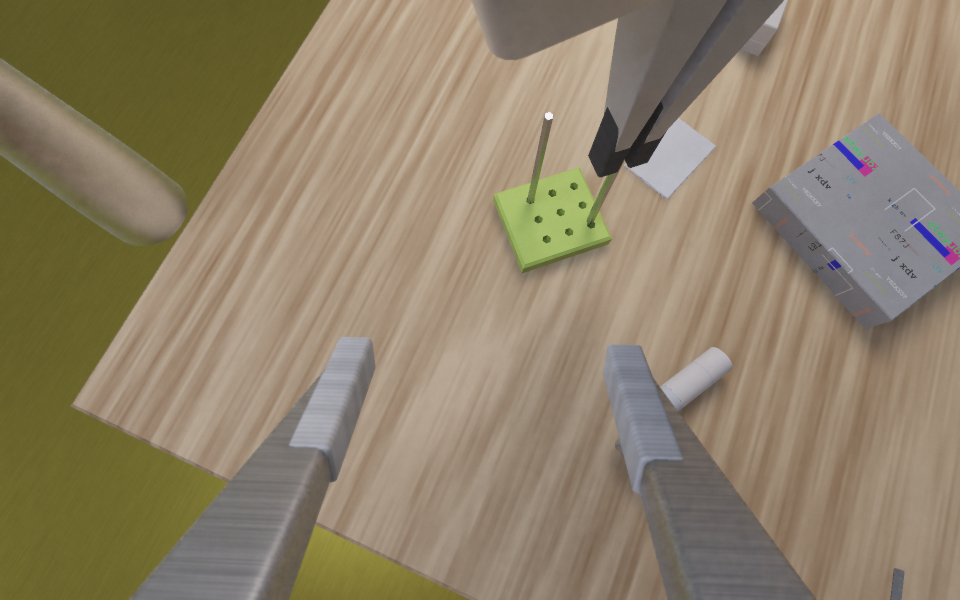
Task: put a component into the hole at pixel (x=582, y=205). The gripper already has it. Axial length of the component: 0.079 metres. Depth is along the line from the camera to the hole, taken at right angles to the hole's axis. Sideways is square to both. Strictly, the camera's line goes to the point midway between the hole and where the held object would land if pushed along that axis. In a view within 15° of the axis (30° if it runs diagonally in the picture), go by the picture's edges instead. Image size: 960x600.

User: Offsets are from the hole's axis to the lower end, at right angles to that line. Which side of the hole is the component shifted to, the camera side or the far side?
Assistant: The camera side, 6.9 mm.

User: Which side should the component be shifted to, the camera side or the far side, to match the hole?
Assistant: The far side, 6.9 mm.

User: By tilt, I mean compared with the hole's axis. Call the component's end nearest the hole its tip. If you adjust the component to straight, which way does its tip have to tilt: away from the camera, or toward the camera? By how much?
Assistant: Toward the camera, 2.7 degrees

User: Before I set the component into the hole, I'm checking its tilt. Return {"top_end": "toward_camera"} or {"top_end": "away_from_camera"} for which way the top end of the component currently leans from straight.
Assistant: {"top_end": "toward_camera"}

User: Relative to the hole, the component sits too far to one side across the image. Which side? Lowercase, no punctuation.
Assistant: right

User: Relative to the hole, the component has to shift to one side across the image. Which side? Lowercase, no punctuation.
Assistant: left
